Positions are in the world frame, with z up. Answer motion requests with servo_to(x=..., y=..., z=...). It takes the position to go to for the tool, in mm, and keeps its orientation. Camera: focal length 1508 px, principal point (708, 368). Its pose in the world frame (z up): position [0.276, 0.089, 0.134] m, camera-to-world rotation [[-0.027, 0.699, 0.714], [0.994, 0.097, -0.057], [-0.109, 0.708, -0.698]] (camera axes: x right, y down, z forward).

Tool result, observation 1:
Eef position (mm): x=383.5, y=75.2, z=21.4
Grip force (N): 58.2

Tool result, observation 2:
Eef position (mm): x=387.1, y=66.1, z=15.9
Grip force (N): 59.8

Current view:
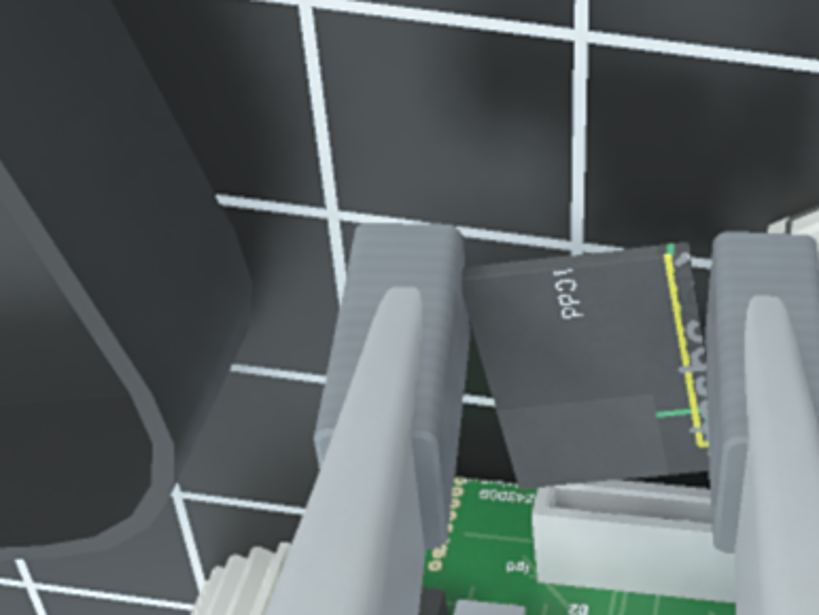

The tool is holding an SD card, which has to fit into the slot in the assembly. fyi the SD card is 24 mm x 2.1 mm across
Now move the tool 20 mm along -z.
servo_to(x=387.1, y=66.1, z=-4.1)

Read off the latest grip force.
59.8 N

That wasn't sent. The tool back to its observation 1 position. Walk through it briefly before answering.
Now at x=387.1, y=66.1, z=15.9
Move by x=-3.6, y=9.1, z=5.5
x: 387.1 - 3.6 = 383.5
y: 66.1 + 9.1 = 75.2
z: 15.9 + 5.5 = 21.4
Answer: servo_to(x=383.5, y=75.2, z=21.4)
